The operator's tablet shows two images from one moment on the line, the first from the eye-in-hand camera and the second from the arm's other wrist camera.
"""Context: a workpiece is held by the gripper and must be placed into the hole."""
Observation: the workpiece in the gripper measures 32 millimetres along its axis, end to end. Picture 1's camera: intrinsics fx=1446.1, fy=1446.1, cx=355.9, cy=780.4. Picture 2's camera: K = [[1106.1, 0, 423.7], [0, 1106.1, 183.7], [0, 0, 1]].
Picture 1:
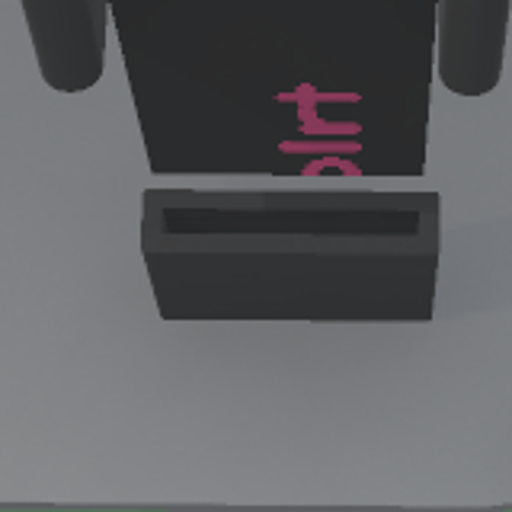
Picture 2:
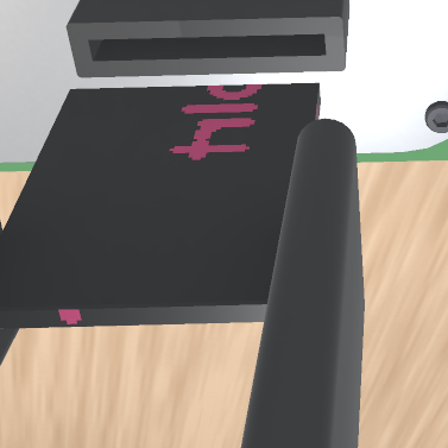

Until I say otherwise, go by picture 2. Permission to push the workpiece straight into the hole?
Yes. It's lined up and straight, so guide it straight in.
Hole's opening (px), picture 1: [290, 221]
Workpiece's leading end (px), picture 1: [288, 165]
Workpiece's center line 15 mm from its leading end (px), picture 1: [279, 55]
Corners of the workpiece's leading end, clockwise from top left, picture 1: [152, 153], [423, 155], [423, 177], [152, 175]
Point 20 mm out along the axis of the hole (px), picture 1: [279, 91]
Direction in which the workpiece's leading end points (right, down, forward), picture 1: [0.00, 0.15, 0.99]
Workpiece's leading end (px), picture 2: [196, 94]
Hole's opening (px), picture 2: [207, 47]
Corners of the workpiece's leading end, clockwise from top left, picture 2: [70, 87], [319, 81], [321, 100], [75, 106]
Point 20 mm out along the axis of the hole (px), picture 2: [177, 155]
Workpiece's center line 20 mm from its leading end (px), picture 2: [160, 218]
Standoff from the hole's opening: 9.4 mm
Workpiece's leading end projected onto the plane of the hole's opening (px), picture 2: [209, 47]
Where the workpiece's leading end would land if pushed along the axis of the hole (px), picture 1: [292, 221]
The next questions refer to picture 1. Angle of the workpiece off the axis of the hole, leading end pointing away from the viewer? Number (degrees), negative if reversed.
0
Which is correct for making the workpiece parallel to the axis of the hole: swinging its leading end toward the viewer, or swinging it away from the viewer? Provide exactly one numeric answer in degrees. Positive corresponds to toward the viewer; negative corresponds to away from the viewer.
0
